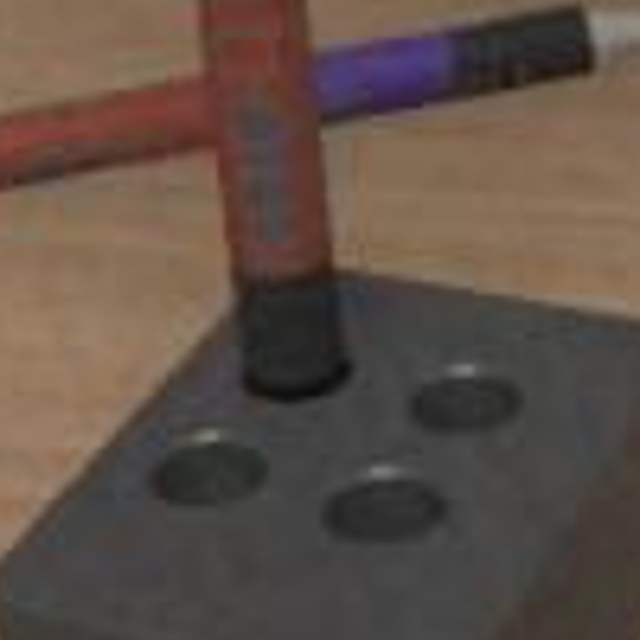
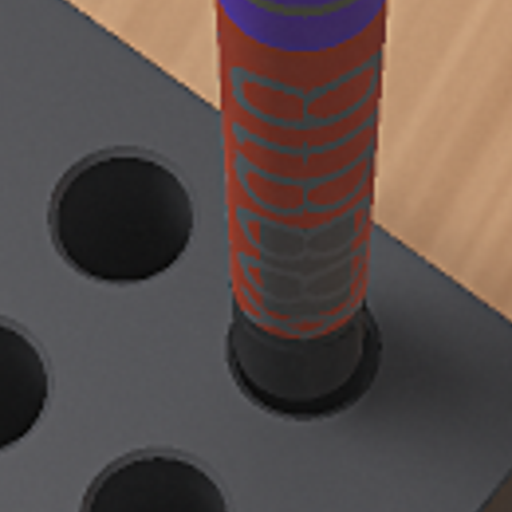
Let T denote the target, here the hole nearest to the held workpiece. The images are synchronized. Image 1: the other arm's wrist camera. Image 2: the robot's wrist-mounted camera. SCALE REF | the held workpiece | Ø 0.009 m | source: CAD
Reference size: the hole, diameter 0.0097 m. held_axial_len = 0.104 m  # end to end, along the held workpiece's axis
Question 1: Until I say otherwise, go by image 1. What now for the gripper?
It's lined up and straight, so slide it straight in.
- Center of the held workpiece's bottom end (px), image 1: (294, 368)
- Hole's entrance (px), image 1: (295, 367)
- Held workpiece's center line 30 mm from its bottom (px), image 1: (258, 59)
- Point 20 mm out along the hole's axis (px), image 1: (272, 167)
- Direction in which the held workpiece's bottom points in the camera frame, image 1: [0.01, 0.85, 0.53]
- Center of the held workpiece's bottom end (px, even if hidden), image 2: (298, 345)
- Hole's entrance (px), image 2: (303, 347)
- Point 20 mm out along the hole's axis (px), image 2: (303, 226)
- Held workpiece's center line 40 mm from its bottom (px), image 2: (301, 62)
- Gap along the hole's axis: 0 mm
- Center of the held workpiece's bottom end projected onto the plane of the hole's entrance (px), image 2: (298, 346)
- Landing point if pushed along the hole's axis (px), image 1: (295, 370)
